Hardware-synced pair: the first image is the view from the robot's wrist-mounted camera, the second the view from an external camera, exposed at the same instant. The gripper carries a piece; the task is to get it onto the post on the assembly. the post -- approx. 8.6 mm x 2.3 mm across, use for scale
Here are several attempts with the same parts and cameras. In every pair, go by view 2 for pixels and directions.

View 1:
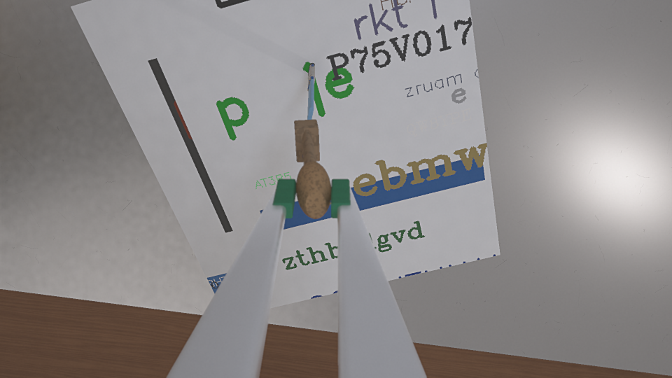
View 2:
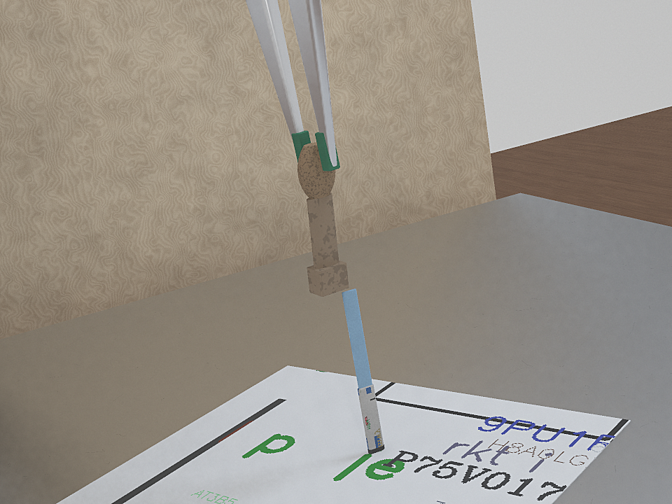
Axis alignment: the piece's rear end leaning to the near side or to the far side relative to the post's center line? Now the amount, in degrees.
Near side, 2°
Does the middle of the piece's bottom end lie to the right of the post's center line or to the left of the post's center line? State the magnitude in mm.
Left, 10 mm
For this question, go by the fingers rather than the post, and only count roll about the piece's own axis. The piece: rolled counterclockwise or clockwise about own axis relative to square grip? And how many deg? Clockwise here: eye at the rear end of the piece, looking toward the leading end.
Counterclockwise, 1°
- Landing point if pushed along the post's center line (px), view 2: (330, 296)

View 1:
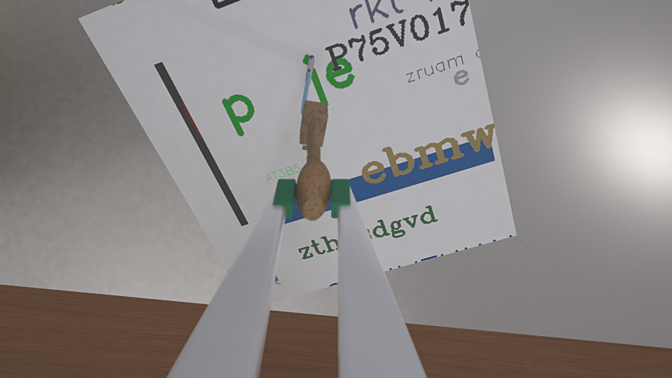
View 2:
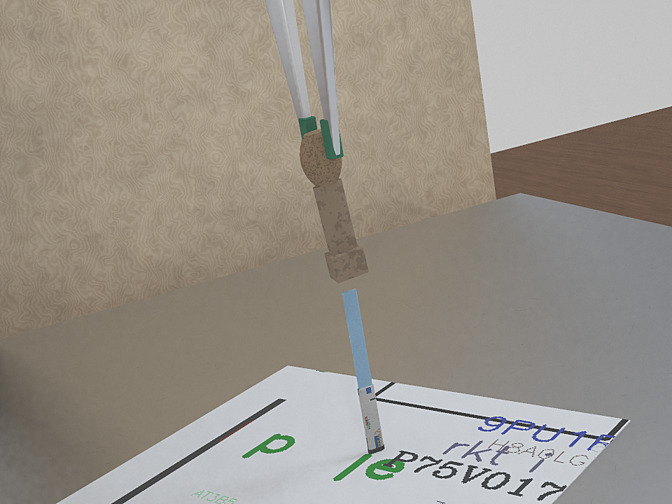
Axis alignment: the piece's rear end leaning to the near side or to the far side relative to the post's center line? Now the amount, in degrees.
Near side, 5°
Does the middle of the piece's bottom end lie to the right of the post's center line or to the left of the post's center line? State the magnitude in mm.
Right, 2 mm
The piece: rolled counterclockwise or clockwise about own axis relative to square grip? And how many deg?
Clockwise, 10°
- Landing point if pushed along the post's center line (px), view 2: (352, 293)

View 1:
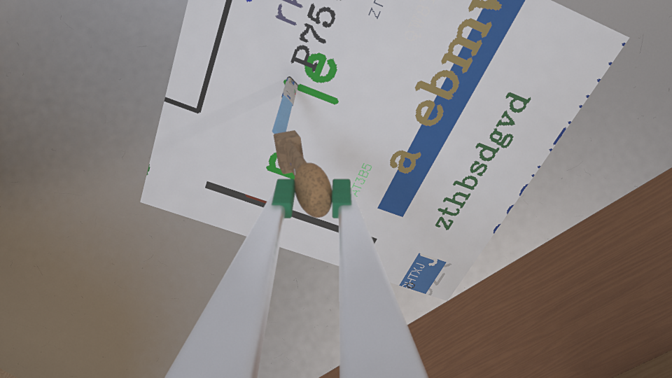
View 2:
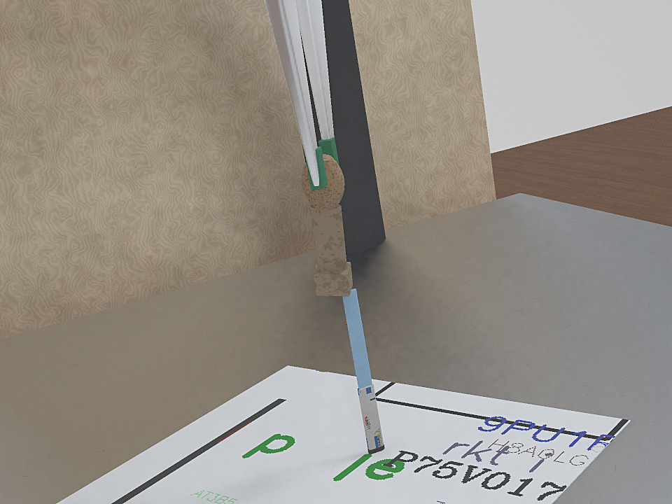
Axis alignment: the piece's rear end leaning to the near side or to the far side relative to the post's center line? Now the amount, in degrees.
Near side, 17°
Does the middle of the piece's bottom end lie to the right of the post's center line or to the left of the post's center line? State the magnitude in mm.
Left, 8 mm
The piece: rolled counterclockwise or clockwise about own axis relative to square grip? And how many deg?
Counterclockwise, 7°
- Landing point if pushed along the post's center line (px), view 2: (335, 294)

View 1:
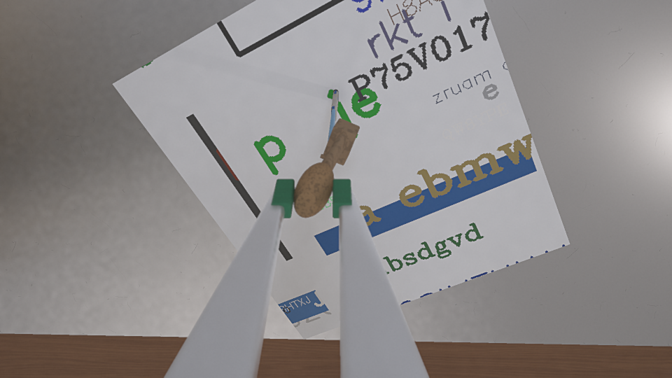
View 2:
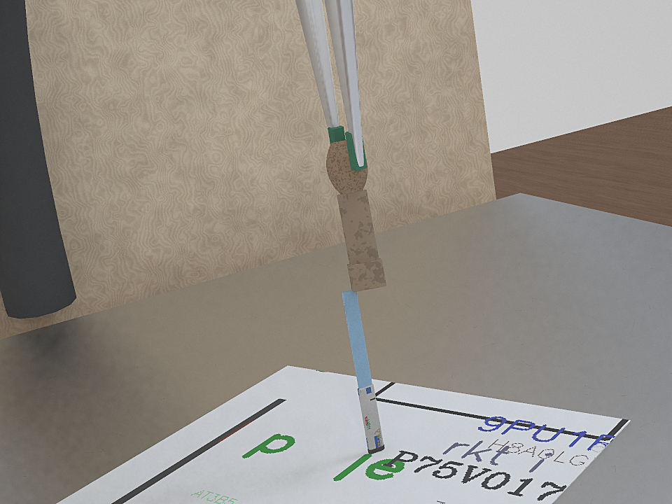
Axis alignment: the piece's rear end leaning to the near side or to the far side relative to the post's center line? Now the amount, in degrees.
Far side, 10°
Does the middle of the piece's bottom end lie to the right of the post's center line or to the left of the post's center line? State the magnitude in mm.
Right, 11 mm
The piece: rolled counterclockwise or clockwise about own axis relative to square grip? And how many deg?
Clockwise, 20°
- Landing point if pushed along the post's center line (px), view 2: (369, 290)
